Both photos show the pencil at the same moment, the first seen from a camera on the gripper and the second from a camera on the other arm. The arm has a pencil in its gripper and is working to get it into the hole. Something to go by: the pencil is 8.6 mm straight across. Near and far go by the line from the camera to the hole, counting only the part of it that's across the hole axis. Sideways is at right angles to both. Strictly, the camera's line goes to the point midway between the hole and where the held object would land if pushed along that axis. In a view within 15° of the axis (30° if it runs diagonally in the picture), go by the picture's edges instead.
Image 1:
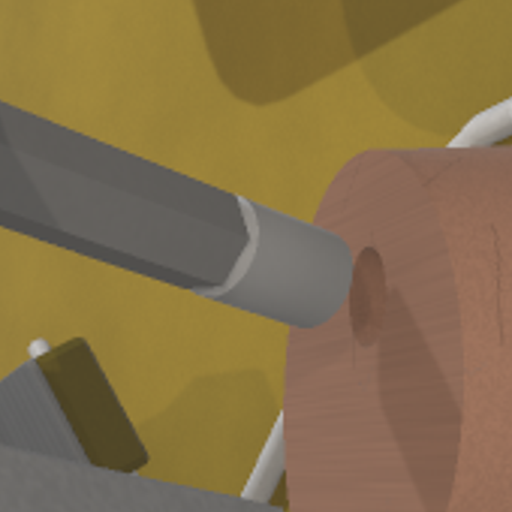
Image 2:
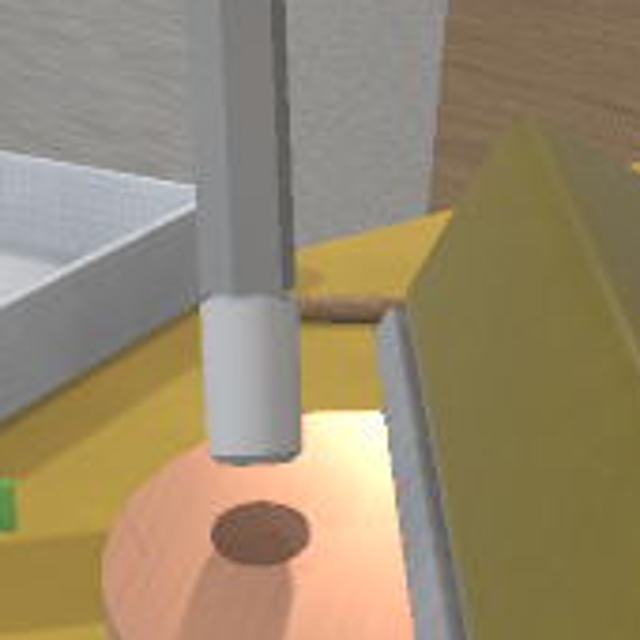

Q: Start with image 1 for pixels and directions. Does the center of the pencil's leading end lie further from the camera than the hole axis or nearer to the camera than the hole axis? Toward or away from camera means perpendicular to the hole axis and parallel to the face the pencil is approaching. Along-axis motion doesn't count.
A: Nearer

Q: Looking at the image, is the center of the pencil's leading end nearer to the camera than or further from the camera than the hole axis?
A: Nearer

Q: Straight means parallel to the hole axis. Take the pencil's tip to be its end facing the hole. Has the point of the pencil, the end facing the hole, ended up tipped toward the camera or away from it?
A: Away from it

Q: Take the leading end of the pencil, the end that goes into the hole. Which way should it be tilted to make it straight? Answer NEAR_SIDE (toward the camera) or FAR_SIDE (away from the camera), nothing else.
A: NEAR_SIDE

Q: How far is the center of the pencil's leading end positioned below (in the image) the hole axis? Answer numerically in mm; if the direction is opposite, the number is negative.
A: -1.5

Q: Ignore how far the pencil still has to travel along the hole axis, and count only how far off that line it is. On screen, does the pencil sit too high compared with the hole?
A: Yes
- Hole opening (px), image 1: (367, 296)
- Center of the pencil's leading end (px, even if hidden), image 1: (320, 282)
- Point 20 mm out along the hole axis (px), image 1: (153, 301)
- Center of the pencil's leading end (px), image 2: (256, 462)
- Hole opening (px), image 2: (260, 533)
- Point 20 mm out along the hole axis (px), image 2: (254, 347)
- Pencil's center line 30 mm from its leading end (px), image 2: (240, 109)
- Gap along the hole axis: 5.6 mm
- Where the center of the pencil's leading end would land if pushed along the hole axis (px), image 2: (257, 511)
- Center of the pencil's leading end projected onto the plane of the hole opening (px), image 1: (379, 279)
